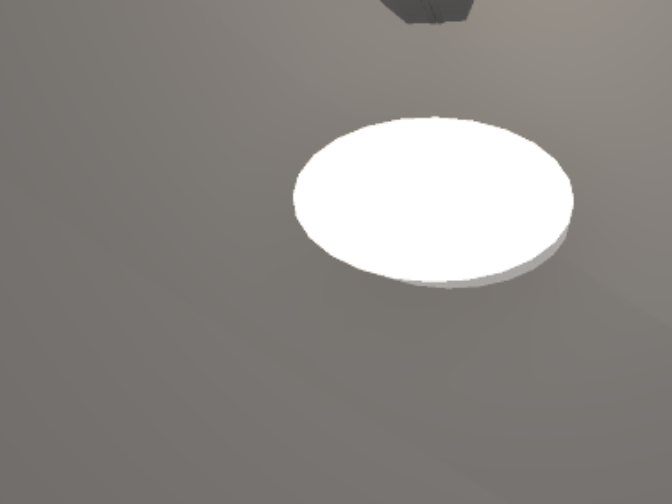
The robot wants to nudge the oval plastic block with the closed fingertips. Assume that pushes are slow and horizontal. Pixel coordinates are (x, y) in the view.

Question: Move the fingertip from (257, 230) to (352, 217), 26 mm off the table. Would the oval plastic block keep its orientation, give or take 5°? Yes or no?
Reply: Yes
